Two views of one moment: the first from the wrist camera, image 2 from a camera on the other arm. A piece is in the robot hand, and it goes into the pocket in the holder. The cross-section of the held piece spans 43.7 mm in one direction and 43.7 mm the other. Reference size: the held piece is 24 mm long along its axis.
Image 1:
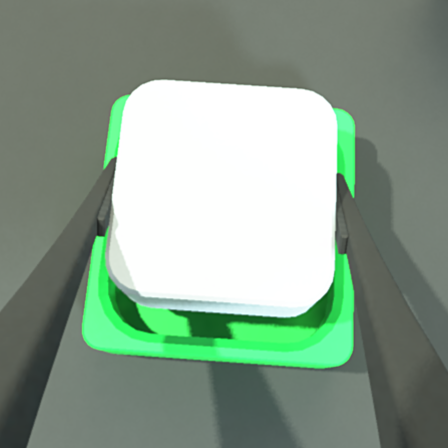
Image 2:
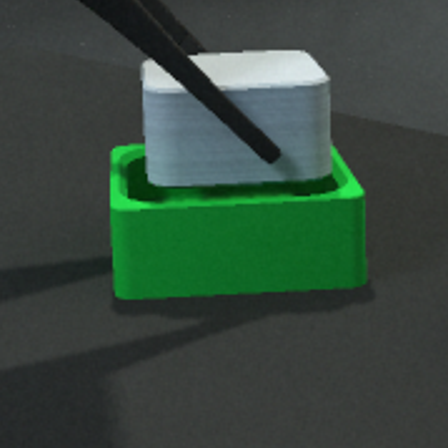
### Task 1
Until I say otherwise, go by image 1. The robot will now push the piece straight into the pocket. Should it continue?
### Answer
Yes. It's lined up and straight, so push it straight in.
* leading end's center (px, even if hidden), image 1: (225,212)
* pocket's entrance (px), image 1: (225,221)
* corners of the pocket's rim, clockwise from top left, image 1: (128,110), (338,124), (334,346), (100,329)
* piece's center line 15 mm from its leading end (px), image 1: (225,196)
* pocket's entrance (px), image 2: (227,168)
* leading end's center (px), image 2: (234,162)
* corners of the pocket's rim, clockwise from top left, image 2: (126,148), (313,138), (347,191), (126,203)
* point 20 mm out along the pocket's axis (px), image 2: (224,89)
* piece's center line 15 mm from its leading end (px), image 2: (231,102)
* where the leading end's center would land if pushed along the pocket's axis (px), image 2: (234,167)
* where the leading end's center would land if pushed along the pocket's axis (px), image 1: (225,213)
